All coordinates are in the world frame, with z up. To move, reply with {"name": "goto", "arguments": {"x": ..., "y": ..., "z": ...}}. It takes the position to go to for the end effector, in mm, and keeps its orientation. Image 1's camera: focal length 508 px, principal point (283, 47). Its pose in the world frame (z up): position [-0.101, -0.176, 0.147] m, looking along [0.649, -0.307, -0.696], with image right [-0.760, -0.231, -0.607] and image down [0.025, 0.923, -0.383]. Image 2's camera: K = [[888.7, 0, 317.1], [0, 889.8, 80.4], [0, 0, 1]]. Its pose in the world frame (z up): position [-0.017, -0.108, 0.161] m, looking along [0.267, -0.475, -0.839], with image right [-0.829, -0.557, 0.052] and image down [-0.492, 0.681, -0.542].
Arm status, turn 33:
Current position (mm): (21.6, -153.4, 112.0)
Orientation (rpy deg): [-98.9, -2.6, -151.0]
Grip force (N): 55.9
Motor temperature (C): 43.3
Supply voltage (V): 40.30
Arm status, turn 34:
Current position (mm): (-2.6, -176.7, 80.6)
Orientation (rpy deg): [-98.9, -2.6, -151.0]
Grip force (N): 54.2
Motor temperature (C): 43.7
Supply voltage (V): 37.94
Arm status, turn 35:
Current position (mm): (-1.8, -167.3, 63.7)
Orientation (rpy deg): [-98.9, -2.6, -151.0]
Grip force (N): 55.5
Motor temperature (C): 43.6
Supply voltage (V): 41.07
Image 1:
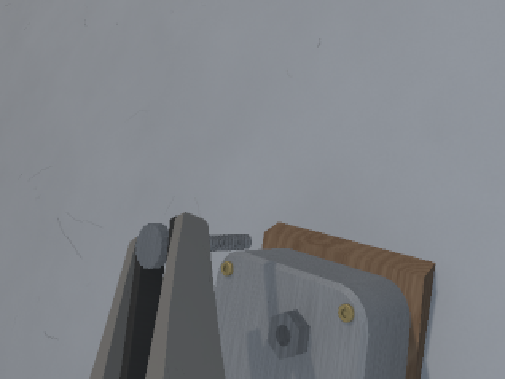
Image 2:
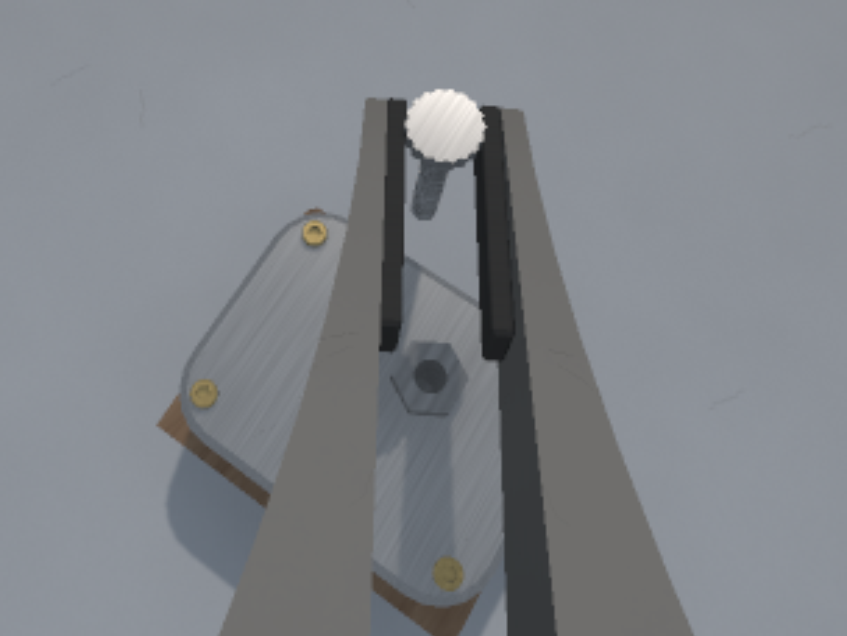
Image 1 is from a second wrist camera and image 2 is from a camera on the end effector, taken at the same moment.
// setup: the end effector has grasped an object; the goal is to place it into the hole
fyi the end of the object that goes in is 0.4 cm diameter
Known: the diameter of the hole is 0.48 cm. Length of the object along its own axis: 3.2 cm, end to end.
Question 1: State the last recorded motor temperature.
43.6 C
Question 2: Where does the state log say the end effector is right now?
(-1.8, -167.3, 63.7)
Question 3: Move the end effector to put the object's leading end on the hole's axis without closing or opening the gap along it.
{"name": "goto", "arguments": {"x": -15.1, "y": -147.8, "z": 61.0}}
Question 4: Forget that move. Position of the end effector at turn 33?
(21.6, -153.4, 112.0)
